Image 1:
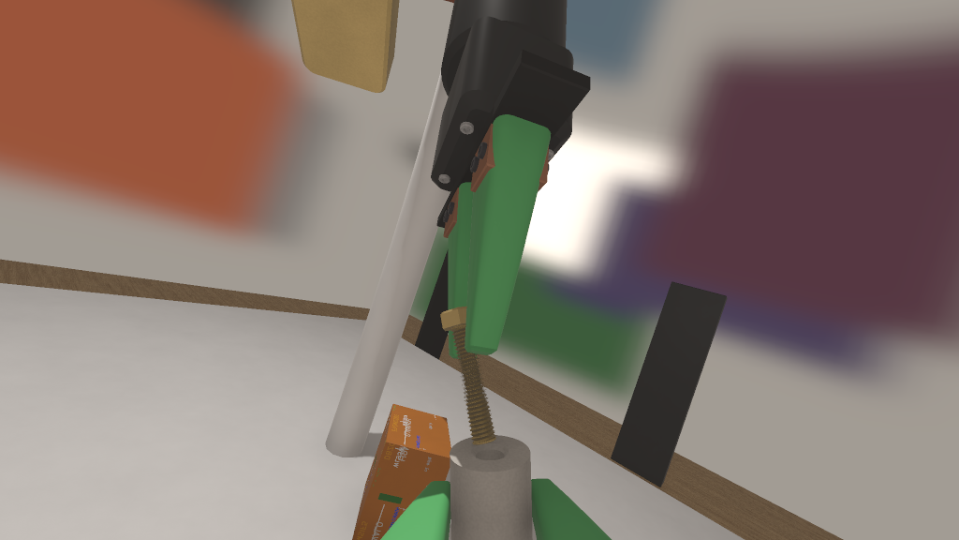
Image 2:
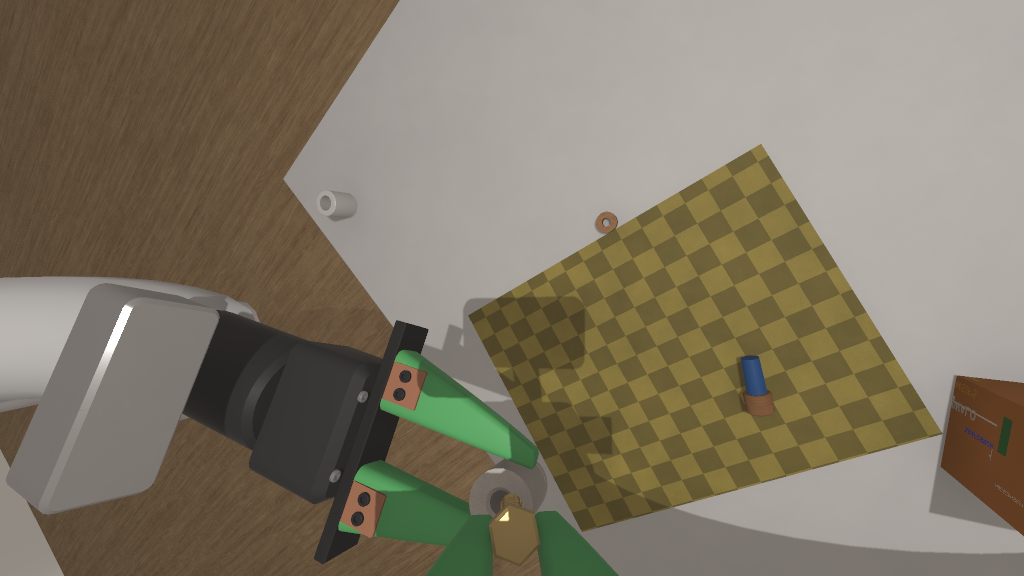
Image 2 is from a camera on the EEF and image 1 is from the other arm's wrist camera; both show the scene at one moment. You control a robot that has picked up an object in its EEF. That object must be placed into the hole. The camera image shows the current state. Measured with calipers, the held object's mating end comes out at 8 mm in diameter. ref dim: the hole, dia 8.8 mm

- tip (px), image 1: (484,441)
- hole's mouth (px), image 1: (489,451)
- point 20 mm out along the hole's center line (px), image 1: (488,385)
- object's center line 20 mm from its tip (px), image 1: (471,377)
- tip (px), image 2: (511,505)
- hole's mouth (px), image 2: (500,504)
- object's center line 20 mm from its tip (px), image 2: (512,517)
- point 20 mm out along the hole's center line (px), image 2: (482,522)
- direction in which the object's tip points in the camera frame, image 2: [-0.02, 0.33, 0.94]
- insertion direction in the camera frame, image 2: [0.25, 0.22, 0.94]
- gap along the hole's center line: 1.2 mm
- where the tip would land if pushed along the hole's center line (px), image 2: (512,504)
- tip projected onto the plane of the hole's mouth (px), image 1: (484,445)
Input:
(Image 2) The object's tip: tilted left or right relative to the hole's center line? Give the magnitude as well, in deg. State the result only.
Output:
16 degrees left
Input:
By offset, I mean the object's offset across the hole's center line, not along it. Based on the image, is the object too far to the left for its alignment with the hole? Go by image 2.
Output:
No
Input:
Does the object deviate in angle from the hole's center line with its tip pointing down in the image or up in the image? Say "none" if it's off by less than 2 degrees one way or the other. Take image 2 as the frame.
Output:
down
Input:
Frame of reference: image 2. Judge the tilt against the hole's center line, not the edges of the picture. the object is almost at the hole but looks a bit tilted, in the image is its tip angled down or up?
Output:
its tip is angled down.
